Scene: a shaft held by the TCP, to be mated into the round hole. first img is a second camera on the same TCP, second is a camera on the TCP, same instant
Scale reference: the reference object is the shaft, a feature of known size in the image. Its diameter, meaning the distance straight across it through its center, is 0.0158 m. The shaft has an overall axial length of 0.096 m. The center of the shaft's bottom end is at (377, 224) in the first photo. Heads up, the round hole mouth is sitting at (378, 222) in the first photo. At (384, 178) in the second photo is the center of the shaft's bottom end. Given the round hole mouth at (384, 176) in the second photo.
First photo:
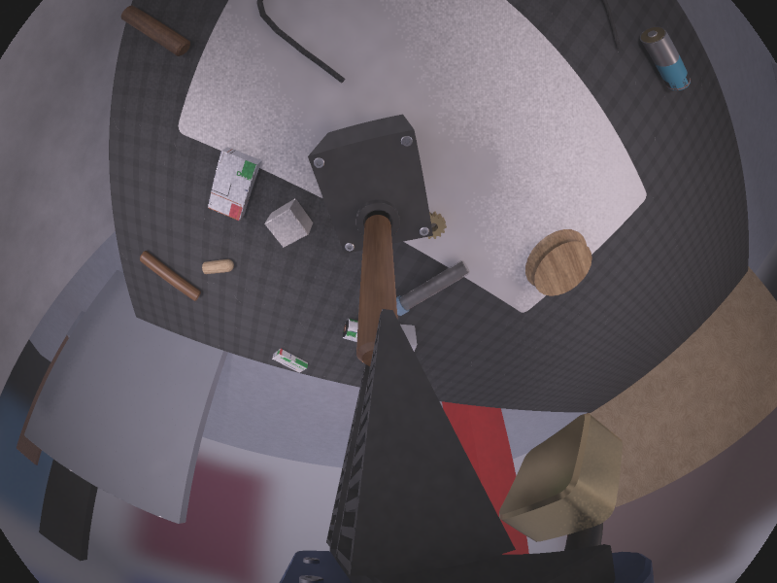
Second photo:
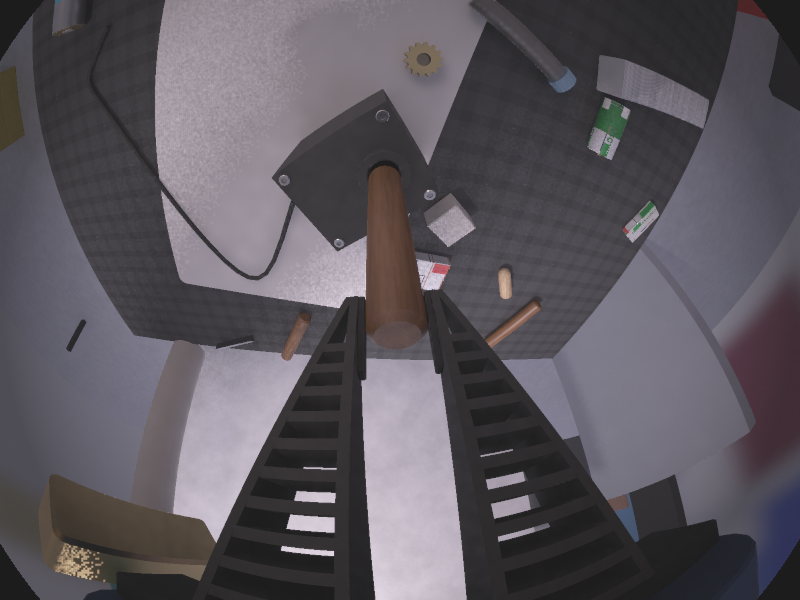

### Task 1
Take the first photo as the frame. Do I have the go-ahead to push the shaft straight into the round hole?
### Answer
Yes. It's lined up and straight, so guide it straight in.
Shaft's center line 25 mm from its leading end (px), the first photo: (377, 247)
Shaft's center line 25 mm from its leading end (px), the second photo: (386, 200)
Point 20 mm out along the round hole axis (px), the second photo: (385, 192)
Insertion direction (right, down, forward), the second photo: [-0.07, -0.73, 0.68]
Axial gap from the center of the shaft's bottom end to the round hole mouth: 2.8 mm
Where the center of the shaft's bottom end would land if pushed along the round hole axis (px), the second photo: (384, 176)
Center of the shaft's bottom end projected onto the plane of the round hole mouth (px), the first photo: (377, 222)
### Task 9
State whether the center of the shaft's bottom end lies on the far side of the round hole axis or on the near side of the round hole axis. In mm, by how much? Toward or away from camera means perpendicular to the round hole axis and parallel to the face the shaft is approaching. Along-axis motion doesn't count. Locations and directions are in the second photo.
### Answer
0.3 mm to the far side
